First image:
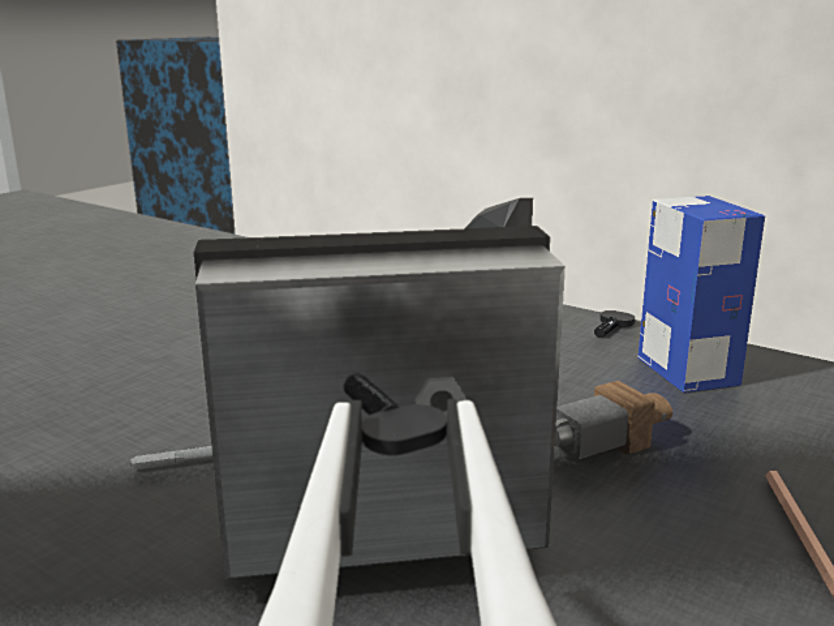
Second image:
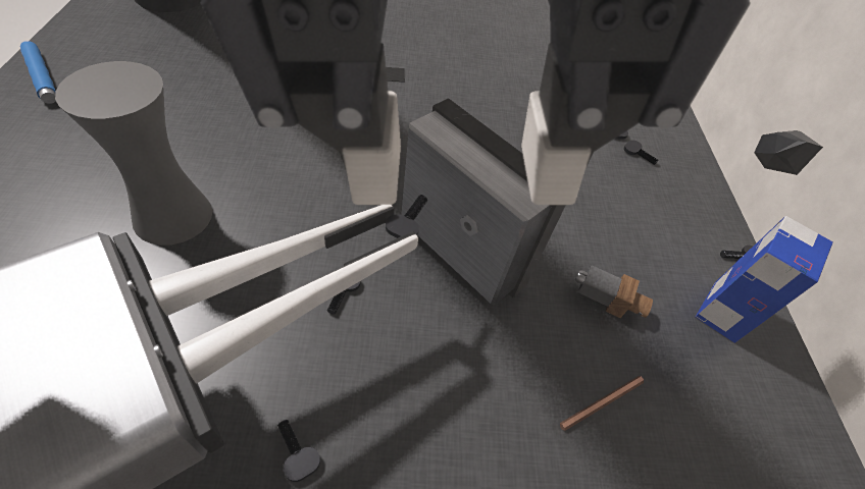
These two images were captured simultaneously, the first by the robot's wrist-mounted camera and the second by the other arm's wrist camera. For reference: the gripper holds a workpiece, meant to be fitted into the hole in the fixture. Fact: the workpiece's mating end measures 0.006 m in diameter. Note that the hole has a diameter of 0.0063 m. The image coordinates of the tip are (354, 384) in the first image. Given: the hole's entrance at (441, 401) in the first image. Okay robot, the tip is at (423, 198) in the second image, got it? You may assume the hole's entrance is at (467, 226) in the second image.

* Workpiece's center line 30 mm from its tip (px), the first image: (417, 440)

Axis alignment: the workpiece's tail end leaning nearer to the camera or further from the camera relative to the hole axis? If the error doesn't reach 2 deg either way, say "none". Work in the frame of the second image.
Nearer
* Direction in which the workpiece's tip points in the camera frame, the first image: [-0.49, -0.31, 0.81]
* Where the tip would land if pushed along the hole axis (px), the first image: (349, 358)
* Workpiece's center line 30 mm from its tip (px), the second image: (397, 234)
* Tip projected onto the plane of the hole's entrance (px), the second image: (443, 186)
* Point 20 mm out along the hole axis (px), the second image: (443, 243)
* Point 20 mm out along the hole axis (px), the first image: (456, 438)

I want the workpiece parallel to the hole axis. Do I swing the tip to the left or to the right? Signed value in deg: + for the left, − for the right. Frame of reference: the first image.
-20

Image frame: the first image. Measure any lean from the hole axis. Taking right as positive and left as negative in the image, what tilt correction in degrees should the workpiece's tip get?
20°

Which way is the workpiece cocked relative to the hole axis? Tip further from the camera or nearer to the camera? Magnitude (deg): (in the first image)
Nearer, 6 deg

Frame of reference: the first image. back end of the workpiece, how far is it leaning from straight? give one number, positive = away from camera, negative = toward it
+6°
